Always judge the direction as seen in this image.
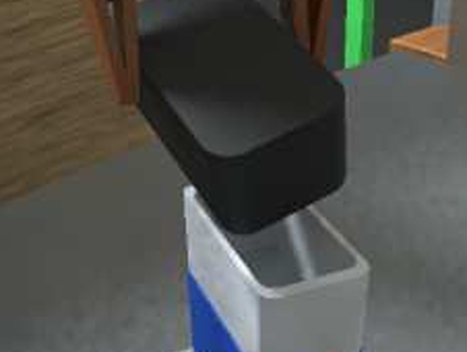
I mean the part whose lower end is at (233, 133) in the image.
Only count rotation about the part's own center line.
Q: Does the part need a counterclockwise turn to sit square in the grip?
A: no
